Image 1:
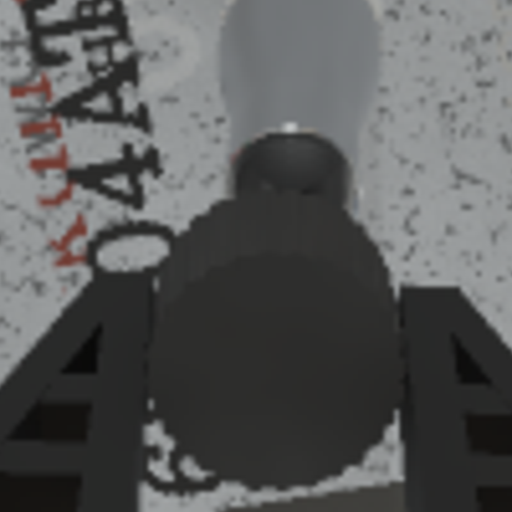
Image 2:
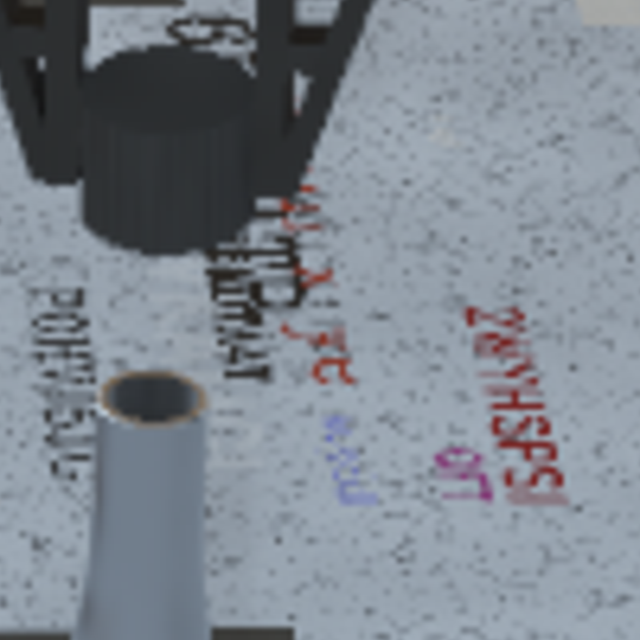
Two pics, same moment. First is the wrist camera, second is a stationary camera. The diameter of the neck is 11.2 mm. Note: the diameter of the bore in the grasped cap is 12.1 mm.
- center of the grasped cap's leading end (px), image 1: [274, 301]
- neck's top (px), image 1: [290, 193]
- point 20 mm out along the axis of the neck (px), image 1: [284, 288]
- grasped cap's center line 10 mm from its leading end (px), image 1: [275, 354]
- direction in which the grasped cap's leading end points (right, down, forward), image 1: [0.00, -0.36, 0.93]
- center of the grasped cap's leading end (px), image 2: [168, 210]
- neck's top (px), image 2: [152, 397]
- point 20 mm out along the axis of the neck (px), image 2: [159, 218]
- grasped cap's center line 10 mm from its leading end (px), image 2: [167, 119]
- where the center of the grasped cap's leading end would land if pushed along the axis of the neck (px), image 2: [160, 394]
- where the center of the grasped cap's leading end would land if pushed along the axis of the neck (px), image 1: [281, 202]
